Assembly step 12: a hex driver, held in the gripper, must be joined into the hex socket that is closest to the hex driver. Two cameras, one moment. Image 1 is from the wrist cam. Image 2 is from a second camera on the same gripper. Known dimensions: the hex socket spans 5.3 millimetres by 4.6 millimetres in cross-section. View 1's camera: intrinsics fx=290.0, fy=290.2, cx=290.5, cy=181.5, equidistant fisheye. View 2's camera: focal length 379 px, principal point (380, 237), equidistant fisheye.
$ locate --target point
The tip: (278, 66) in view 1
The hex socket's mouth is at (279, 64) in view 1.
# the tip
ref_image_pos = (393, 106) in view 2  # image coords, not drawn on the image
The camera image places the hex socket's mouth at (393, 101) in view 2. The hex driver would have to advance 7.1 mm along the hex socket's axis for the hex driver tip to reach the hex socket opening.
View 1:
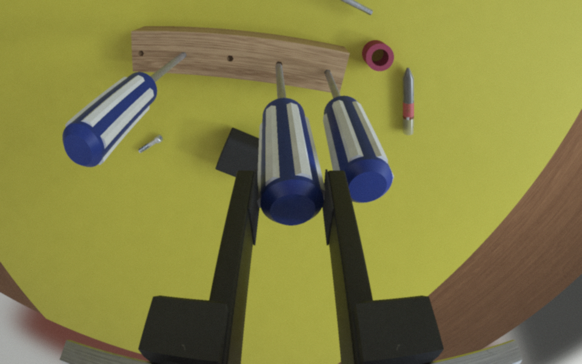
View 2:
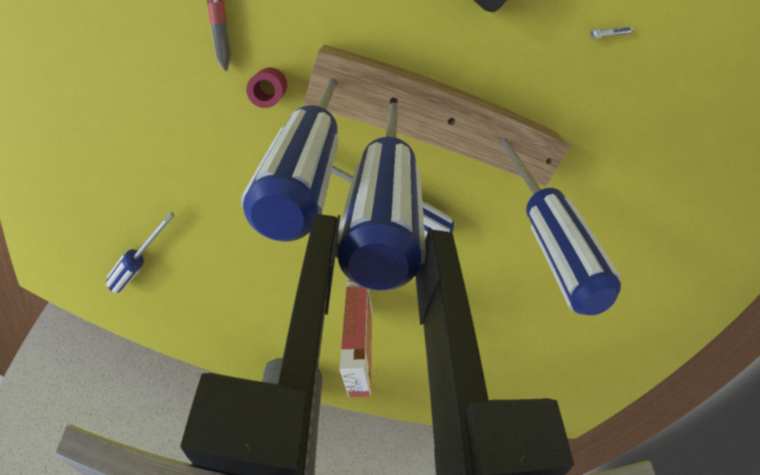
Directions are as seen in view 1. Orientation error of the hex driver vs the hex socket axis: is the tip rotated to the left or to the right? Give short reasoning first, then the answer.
Tip at (278, 66)
50 mm back along its center line: (281, 93)
If it were straight, that would be at (275, 90)
The difference has a component of 6.6 px to the right
At about 1.82 px/mm, that's 6.6 / 1.82 = 3.6 mm
Its rear end leans asin(3.6 / 50) = 4° that way, so its tip points to the left
So: Left
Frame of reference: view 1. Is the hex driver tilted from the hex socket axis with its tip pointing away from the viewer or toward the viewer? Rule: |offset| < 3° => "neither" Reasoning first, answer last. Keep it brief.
Tip at (278, 66)
50 mm back along its center line: (281, 93)
If it were straight, that would be at (275, 90)
The difference has a component of 2.5 px away from the viewer
At about 1.68 px/mm, that's 2.5 / 1.68 = 1.5 mm
Its rear end leans asin(1.5 / 50) = 2° that way, so its tip points toward the viewer
So: neither
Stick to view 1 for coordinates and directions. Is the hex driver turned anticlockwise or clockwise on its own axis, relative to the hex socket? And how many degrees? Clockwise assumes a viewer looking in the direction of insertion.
Hard to tell from this view: probably between 1° clockwise and 29° anticlockwise. A closer look or another angle would help.
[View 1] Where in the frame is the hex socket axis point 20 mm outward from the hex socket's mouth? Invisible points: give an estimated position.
(277, 72)
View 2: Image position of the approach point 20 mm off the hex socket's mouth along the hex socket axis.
(395, 112)
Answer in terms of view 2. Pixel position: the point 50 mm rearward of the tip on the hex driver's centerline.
(391, 136)
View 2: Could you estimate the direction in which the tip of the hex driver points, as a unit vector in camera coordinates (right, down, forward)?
[0.06, -0.57, 0.82]
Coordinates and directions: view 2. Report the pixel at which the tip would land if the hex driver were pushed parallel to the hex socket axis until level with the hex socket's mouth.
(393, 102)
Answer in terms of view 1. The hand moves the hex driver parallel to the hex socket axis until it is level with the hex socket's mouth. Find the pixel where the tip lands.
(279, 63)
